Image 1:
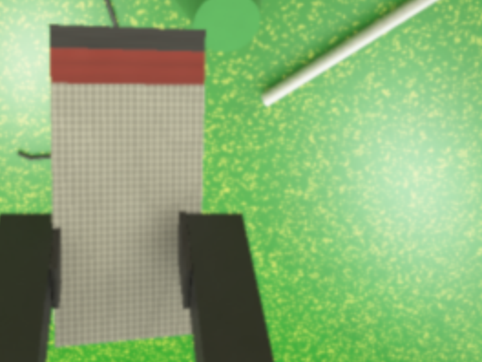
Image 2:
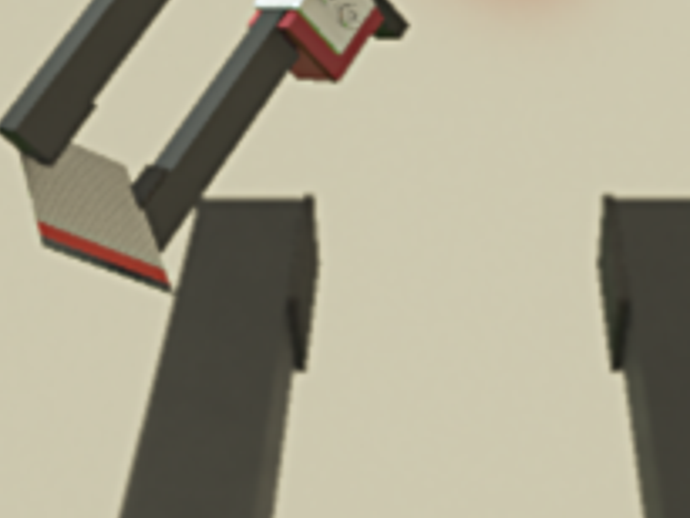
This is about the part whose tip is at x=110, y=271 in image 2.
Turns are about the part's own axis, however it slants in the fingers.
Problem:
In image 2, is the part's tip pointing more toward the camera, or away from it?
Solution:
Toward

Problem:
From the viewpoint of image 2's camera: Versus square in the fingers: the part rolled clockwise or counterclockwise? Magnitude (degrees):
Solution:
Counterclockwise, 18°

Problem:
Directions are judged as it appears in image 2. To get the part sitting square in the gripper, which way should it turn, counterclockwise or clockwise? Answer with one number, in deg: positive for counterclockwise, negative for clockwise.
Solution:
-18

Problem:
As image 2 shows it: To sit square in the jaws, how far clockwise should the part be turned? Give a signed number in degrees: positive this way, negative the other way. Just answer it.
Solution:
18

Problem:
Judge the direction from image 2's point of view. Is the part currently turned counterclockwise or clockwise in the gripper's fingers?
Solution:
Counterclockwise
